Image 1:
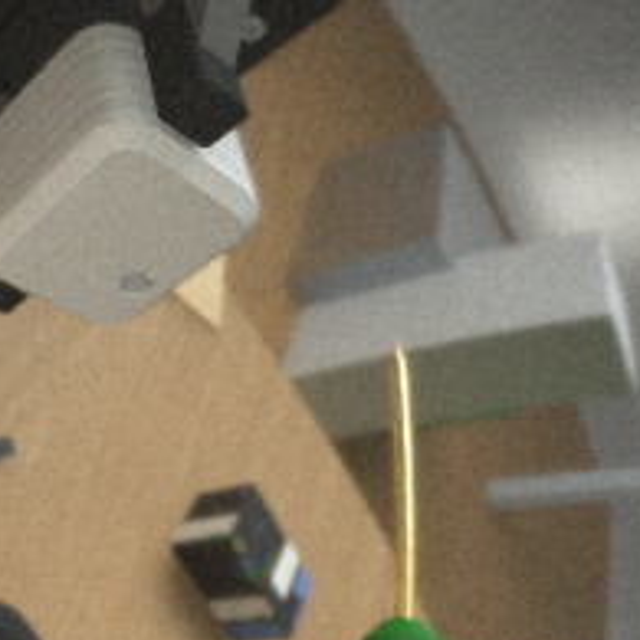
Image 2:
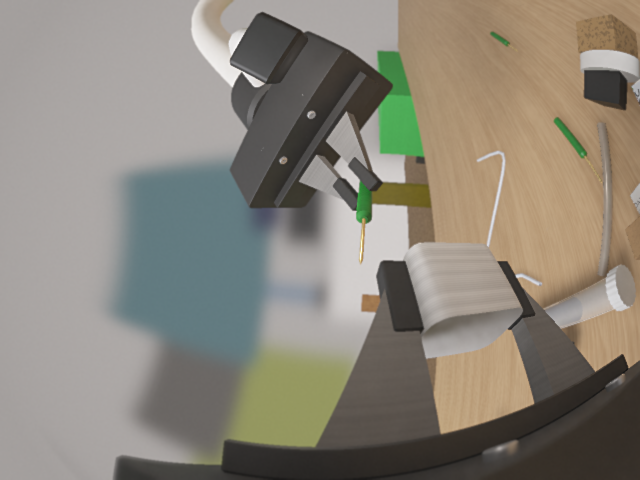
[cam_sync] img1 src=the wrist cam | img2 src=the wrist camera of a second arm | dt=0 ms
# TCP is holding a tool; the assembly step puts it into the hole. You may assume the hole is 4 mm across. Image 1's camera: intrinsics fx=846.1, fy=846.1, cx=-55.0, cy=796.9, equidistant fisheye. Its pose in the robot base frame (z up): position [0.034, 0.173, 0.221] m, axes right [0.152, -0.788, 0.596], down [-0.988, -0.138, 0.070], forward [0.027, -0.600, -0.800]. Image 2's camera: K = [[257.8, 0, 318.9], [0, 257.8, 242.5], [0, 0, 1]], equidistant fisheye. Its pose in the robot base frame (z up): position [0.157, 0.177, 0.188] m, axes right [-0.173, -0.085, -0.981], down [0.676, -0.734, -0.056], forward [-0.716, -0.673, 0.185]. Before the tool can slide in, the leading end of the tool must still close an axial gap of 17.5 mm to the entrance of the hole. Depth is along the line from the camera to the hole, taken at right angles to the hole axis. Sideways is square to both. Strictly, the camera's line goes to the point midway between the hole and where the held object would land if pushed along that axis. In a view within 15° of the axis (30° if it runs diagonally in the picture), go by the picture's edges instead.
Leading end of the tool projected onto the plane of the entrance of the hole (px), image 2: (366, 301)
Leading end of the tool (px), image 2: (360, 264)
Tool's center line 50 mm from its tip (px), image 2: (365, 199)
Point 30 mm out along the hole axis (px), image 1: (155, 487)
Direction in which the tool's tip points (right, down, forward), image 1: [0.12, -0.99, 0.01]
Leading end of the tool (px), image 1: (395, 342)
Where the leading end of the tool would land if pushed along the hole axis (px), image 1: (359, 231)
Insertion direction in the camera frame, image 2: [0.01, 0.67, -0.74]
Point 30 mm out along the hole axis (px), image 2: (418, 222)
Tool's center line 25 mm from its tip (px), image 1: (404, 567)
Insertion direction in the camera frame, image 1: [0.04, -0.98, 0.18]
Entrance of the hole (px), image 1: (135, 284)
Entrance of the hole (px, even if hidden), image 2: (442, 277)

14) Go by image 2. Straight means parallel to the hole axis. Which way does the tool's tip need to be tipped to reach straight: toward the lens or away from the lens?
Away from the lens, by 5°.

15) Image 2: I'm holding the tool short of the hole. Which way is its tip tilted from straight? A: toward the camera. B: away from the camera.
A

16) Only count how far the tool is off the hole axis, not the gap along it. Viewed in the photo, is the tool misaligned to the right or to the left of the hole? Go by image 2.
Left

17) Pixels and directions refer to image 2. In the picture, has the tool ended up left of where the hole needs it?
Yes
